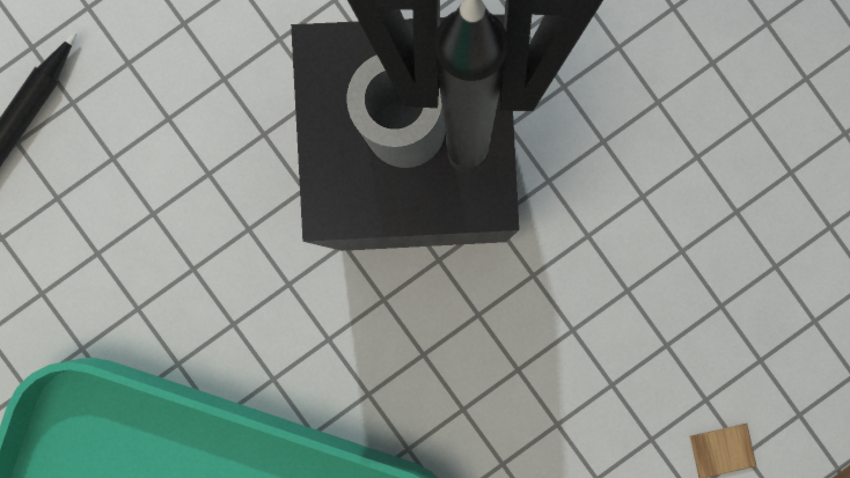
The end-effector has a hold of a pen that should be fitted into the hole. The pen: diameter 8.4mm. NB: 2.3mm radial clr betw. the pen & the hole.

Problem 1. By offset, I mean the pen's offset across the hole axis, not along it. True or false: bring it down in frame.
False
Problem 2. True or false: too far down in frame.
True
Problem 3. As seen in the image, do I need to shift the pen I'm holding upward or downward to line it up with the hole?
upward
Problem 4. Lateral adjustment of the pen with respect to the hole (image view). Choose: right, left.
Left
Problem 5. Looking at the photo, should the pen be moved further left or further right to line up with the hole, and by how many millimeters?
Further left, 16 mm
